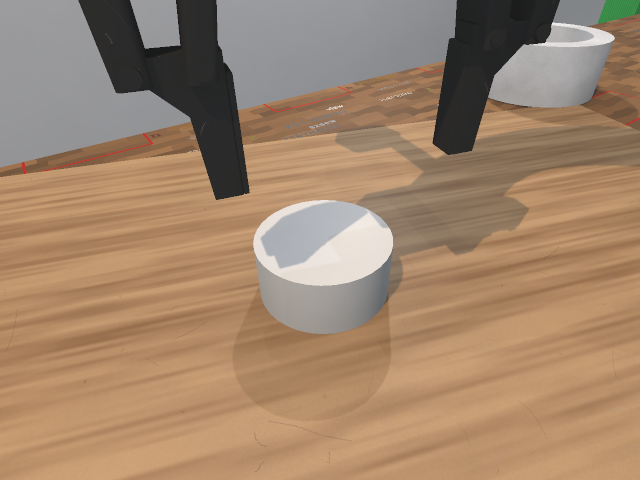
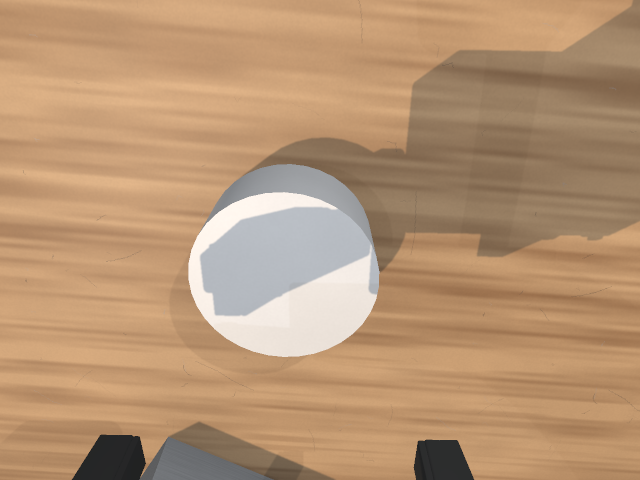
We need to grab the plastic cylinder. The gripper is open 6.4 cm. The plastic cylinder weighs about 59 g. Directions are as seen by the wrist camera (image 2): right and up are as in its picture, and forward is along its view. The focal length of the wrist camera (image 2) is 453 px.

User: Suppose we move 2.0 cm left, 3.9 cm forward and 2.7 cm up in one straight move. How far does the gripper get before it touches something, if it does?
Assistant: About 4.6 cm
